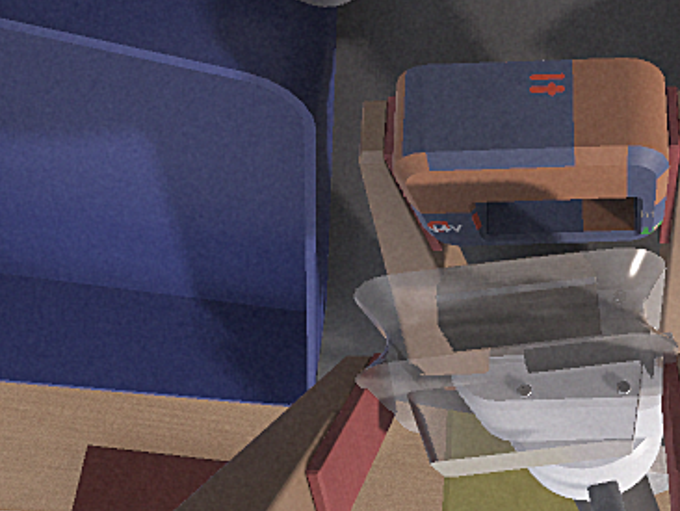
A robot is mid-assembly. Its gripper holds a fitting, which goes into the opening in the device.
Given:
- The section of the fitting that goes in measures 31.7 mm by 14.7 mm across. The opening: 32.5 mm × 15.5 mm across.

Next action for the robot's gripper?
Tilt the fitting's back end 5 deg to the left and 4 deg further from the camera, pivoting on its leading end. Move the fitting 8.4 mm to the right and 5.4 mm nearer to the camera. Then guide it straight in.

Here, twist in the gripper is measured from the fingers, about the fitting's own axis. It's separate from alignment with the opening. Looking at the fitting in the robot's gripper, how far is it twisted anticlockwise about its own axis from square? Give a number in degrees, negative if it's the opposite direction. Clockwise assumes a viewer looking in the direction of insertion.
0

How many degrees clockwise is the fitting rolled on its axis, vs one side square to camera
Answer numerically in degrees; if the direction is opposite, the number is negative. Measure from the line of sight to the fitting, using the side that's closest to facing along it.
-6
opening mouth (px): (558, 220)
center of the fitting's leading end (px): (518, 273)
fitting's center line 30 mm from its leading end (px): (530, 409)
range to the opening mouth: 15.9 cm
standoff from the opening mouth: 9.5 mm
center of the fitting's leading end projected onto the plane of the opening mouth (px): (518, 231)
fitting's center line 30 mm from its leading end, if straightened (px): (518, 413)
